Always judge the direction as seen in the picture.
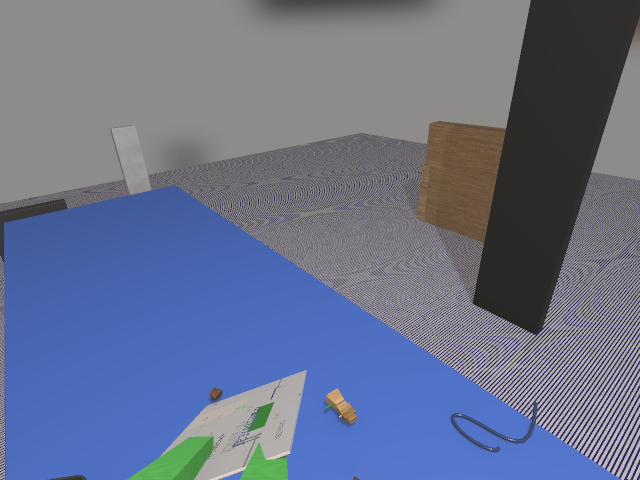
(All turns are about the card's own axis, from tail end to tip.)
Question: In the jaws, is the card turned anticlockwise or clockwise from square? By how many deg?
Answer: anticlockwise, 18 deg
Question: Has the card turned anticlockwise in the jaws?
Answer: yes
